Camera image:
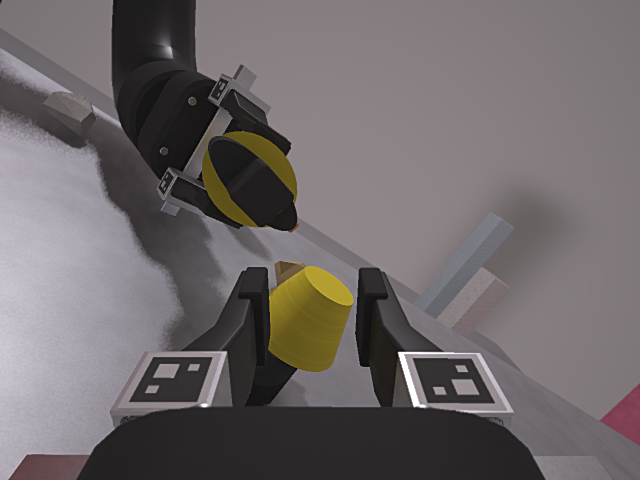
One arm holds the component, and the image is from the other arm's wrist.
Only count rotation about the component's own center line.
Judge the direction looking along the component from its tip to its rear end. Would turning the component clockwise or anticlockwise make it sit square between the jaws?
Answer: Anticlockwise
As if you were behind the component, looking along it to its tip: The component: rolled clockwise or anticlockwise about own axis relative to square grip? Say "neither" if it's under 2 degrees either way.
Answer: Anticlockwise
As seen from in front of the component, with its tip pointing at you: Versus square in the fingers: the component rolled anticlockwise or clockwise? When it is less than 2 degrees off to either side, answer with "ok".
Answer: Clockwise
